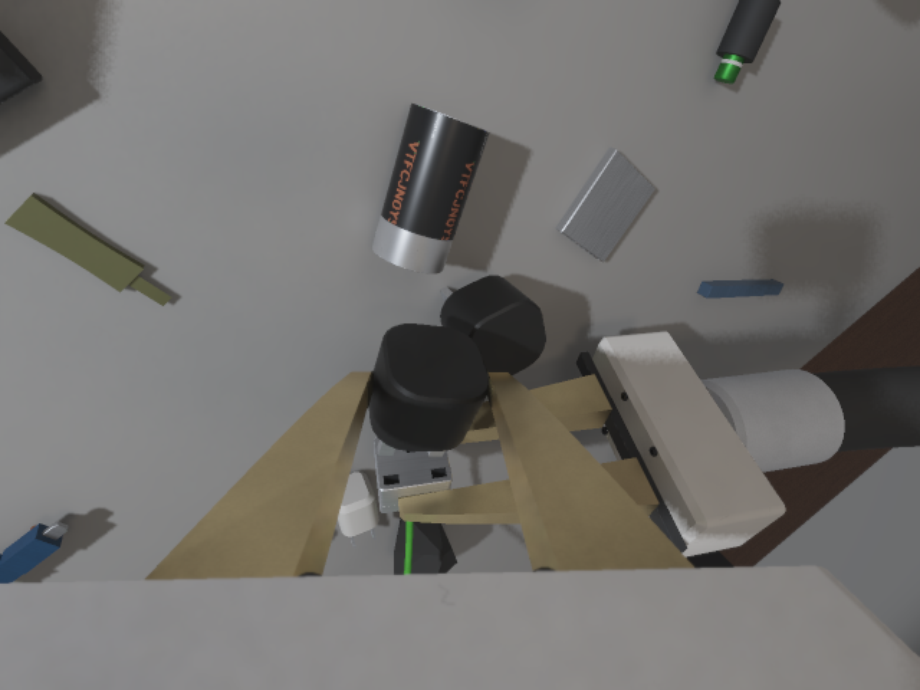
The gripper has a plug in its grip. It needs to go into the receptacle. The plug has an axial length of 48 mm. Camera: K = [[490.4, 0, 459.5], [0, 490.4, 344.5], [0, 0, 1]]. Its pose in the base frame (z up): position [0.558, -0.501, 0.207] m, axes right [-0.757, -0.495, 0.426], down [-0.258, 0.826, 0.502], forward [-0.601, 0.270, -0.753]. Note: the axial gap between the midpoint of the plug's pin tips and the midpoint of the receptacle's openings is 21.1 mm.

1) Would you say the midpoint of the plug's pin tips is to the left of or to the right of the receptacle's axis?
Left

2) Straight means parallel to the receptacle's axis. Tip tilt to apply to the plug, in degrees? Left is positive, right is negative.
-12.3°

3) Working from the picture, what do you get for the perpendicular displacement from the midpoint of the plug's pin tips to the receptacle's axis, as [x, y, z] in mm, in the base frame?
[-2.5, -1.4, 0.8]

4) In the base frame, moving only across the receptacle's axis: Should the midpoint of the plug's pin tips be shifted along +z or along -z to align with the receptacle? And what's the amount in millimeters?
0.8 mm +z

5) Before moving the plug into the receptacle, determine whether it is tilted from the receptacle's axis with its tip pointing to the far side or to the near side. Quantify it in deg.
5.3 deg to the near side

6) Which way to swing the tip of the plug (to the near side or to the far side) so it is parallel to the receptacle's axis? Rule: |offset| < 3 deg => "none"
Far side

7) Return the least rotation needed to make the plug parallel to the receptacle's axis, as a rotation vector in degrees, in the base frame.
[-2, 3, 13]

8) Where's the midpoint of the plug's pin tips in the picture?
[407, 434]

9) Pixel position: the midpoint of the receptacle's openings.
[412, 458]

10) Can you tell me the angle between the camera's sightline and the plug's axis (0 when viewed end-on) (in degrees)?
39.1

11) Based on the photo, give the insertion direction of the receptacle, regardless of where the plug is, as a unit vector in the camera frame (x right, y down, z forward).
[-0.10, 0.68, 0.73]

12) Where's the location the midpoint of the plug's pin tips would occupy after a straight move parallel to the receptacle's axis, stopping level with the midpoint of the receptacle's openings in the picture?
[406, 458]
